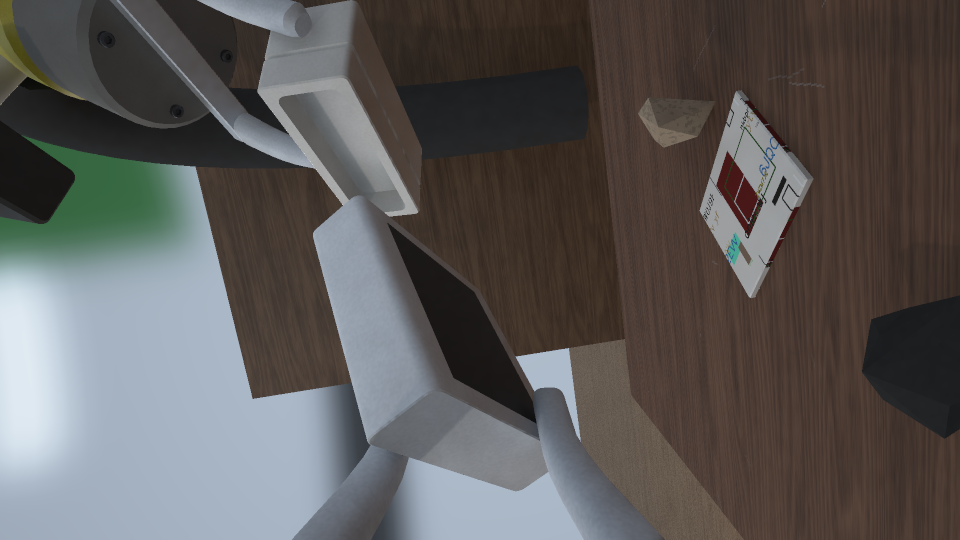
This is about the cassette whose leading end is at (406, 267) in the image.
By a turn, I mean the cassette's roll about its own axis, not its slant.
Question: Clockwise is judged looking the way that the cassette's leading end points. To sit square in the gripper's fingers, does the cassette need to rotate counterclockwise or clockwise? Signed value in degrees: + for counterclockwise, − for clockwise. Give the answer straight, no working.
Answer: -34.0
